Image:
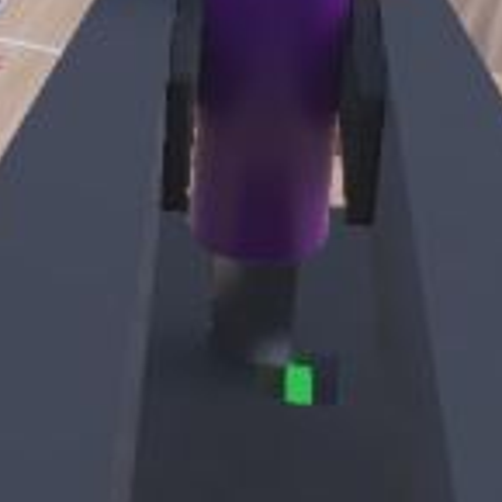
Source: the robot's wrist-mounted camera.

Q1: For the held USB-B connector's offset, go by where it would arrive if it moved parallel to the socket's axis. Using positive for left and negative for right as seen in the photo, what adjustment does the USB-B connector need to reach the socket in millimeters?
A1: -4.9 mm
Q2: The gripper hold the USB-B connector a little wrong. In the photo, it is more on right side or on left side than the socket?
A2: Left side
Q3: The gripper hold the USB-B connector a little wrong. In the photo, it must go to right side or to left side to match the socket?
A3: Right side
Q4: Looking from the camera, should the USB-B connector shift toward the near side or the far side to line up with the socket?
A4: Near side
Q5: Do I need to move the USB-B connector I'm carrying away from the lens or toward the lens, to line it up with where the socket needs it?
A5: I need to move it toward the lens.
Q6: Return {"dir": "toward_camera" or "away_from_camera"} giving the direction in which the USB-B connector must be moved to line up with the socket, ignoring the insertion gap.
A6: {"dir": "toward_camera"}
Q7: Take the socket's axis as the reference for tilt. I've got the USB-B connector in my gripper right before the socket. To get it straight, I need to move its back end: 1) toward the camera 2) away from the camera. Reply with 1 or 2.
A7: 2
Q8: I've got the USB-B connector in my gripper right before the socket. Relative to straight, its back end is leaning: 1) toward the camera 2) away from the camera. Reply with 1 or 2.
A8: 1
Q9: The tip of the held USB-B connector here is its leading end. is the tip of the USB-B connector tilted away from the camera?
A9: yes
